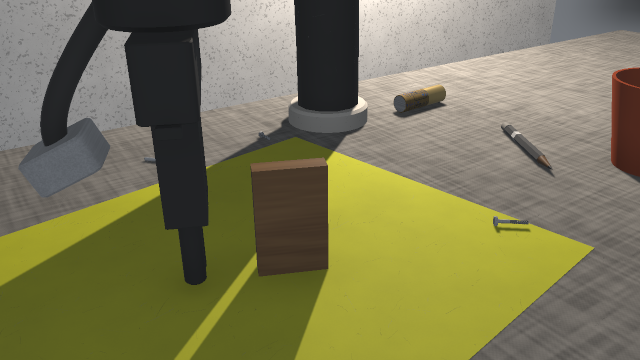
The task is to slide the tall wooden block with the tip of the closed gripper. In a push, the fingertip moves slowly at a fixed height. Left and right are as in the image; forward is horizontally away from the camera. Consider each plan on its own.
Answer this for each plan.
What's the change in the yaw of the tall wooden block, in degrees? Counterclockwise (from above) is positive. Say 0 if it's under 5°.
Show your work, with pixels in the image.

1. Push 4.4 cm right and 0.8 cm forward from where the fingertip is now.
Center of mass: (290, 218)
Path: (196, 274) to (265, 266)
Looking along the push, its line passes 0.2 cm right of the center of mass.
That leaves almost no lever to turn it.
Answer: 0

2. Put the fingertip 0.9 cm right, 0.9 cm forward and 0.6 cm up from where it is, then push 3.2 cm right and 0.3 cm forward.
Center of mass: (290, 218)
Path: (212, 259) to (261, 256)
The line of the push goes through the center of mass.
That leaves almost no lever to turn it.
Answer: 0
